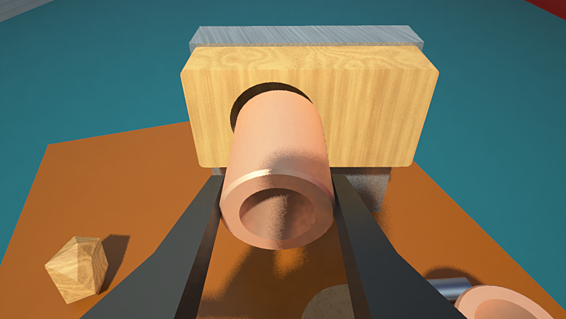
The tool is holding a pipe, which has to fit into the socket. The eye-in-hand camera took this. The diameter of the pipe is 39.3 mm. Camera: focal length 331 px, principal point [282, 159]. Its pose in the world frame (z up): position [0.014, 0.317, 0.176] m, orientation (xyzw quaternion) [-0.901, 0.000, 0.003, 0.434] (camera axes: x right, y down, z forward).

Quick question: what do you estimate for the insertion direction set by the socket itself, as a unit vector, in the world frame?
[0.00, 1.00, 0.00]

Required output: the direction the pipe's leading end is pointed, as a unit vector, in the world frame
[0.00, 1.00, 0.00]

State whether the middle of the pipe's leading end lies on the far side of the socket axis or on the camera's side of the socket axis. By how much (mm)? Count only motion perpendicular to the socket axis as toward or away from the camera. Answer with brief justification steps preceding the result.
Leading end at [279, 129], socket at [273, 122]
Gap along the axis ≈ 6.7 mm
Pushed straight in, it lands at [279, 121]
Its miss has a component of 1.0 px towards the camera
Scale that way ≈ 1.81 px/mm
Offset = 1.0 / 1.81 = 0.6 mm
=> camera's side, 0.6 mm
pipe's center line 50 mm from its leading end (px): [277, 211]
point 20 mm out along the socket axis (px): [272, 147]
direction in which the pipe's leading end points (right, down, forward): [0.00, -0.62, 0.78]
